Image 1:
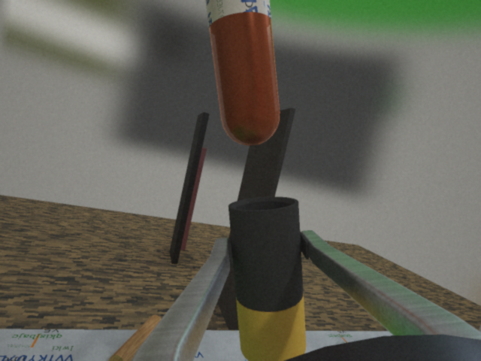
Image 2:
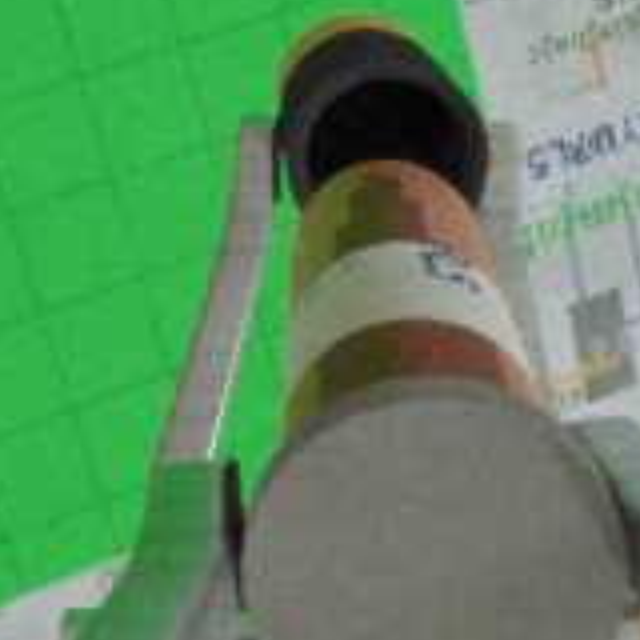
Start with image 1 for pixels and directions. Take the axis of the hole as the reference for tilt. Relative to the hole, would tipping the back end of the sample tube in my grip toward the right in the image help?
Yes
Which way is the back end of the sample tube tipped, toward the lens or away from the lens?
Toward the lens
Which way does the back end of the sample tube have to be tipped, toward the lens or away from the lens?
Away from the lens
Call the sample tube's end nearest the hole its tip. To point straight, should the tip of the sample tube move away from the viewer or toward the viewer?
toward
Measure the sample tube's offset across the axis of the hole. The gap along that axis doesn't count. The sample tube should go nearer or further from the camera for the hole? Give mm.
Further, 5.1 mm.
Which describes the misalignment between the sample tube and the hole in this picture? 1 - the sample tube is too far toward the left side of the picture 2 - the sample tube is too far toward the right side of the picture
1
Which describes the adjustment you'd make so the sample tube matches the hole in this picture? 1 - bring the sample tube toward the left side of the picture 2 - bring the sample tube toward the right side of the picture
2
